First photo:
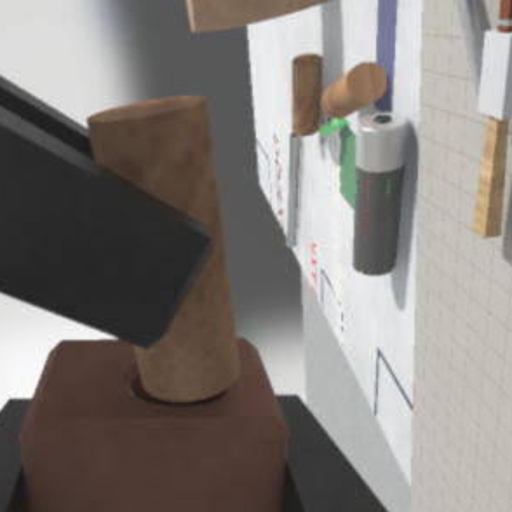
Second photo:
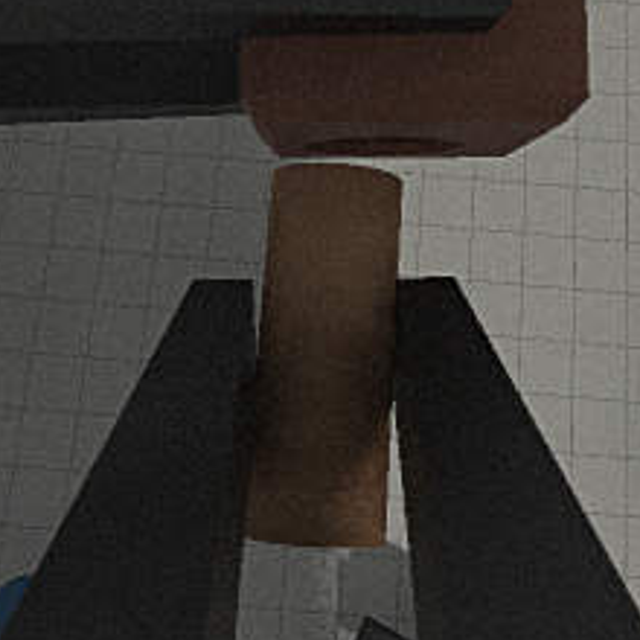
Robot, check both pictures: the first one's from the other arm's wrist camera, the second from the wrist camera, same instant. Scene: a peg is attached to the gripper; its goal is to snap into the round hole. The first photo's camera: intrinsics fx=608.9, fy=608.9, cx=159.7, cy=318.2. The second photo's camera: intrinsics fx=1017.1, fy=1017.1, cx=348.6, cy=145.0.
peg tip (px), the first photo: (190, 372)
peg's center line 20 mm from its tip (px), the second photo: (326, 344)
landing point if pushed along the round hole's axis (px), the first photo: (190, 393)
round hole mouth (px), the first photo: (179, 378)
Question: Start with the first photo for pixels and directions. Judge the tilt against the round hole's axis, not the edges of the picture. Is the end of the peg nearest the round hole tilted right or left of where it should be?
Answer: right
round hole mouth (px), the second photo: (382, 146)
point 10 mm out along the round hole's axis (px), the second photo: (383, 229)
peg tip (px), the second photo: (337, 179)
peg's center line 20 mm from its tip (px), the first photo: (171, 258)
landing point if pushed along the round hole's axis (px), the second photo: (337, 148)
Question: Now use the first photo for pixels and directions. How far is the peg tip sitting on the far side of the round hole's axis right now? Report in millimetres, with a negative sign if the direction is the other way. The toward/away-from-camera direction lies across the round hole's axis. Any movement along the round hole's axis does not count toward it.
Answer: -5.5
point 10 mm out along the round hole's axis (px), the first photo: (179, 324)
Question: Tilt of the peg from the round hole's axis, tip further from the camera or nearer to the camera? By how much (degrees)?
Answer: 5° further
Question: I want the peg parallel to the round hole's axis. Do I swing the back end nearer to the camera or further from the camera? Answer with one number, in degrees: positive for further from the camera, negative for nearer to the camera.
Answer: 5
